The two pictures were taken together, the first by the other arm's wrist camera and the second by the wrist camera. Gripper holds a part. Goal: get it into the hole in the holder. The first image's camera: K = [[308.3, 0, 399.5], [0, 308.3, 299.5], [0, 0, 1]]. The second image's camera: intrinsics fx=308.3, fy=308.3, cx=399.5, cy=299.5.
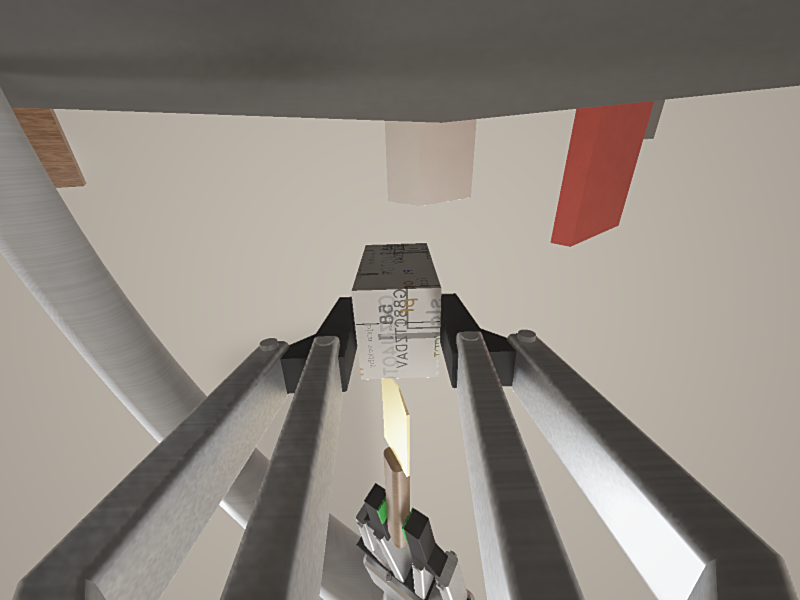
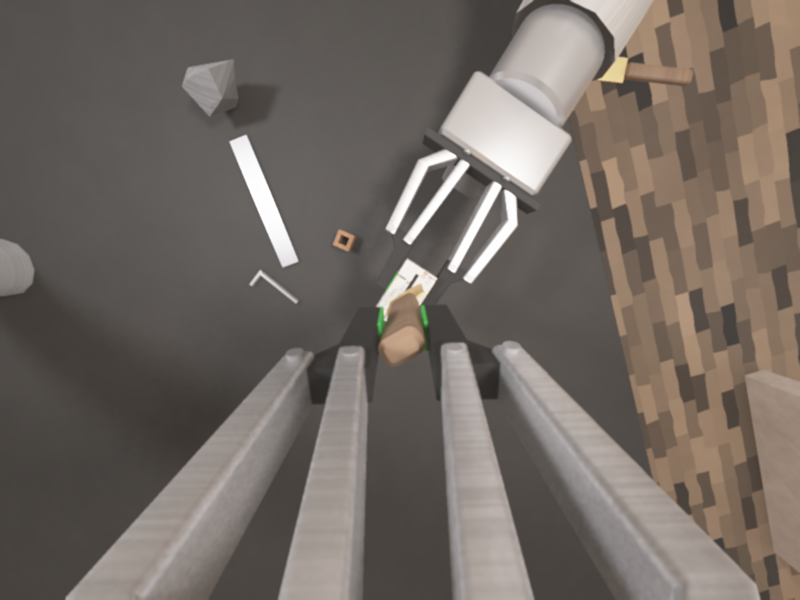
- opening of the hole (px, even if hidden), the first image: [397, 348]
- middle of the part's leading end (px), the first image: [394, 381]
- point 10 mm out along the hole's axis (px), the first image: [398, 368]
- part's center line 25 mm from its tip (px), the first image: [395, 424]
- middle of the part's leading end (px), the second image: [406, 291]
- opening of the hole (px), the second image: [408, 289]
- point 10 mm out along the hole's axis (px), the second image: [408, 291]
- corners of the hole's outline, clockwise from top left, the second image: [416, 273], [419, 275], [400, 304], [397, 302]
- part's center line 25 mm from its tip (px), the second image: [405, 297]
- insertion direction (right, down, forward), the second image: [0.01, -0.17, 0.98]
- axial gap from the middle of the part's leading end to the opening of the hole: 16.5 mm
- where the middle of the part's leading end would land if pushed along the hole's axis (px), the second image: [405, 287]
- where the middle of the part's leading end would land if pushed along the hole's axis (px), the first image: [392, 347]

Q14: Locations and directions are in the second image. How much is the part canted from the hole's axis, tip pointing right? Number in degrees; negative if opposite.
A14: 1

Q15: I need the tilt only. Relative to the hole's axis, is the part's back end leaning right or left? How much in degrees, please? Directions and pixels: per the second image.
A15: 1 degree left

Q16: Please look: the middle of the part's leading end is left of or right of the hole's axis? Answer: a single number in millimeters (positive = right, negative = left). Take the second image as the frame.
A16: -1.8

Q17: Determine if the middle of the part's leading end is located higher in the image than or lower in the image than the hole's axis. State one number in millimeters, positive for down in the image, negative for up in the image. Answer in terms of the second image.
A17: -0.8

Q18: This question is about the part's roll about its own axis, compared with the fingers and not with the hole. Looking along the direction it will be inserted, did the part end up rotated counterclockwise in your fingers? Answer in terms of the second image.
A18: Yes

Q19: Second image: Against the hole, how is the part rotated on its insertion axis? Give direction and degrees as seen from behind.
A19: Clockwise 26°

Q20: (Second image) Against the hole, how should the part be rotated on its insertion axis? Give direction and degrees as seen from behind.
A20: Anticlockwise 26°
